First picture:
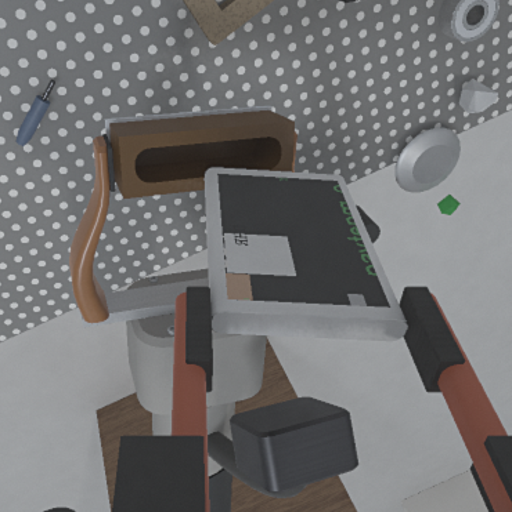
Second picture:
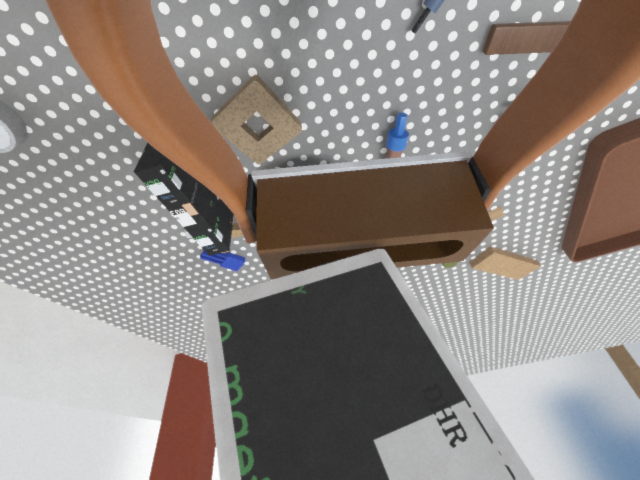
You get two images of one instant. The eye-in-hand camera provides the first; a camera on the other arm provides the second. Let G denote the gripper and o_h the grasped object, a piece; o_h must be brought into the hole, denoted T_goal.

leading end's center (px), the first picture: (274, 180)
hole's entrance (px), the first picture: (210, 159)
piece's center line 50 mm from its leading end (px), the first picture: (292, 257)
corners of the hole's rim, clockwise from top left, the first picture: (134, 149), (281, 135), (280, 168), (136, 184)
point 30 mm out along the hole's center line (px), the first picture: (235, 180)
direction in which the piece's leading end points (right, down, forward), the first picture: [0.00, -0.60, 0.80]
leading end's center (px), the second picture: (300, 280)
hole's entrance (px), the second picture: (371, 256)
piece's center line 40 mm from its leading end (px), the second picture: (353, 423)
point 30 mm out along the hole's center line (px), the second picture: (387, 348)
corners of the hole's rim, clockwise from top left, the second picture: (277, 256), (469, 238), (453, 256), (283, 272)
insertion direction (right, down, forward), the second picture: [-0.09, -0.88, 0.47]
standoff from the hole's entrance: 9 mm
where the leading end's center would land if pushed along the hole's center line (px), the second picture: (298, 252)
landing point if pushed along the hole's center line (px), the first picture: (265, 174)
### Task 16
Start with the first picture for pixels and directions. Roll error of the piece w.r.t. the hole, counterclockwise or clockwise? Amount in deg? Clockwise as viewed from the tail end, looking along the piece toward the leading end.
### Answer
clockwise, 4°
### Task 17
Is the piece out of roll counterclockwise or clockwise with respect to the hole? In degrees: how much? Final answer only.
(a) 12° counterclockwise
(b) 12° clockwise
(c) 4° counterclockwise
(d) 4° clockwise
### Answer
d
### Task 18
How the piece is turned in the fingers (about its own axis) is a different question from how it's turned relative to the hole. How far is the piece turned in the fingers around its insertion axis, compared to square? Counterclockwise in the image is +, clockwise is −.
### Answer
-4°
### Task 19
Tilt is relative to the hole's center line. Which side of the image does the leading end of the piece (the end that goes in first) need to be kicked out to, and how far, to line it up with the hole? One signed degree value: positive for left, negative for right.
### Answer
15°
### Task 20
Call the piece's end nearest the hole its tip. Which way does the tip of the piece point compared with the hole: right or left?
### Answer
Right
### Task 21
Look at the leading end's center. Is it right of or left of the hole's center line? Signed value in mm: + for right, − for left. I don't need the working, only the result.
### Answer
24
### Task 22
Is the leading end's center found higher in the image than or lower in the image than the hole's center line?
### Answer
lower
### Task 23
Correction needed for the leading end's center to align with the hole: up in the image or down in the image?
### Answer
up
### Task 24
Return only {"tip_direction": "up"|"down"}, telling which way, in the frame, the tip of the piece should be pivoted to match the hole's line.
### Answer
{"tip_direction": "down"}
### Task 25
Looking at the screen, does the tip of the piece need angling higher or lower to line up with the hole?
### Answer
Lower
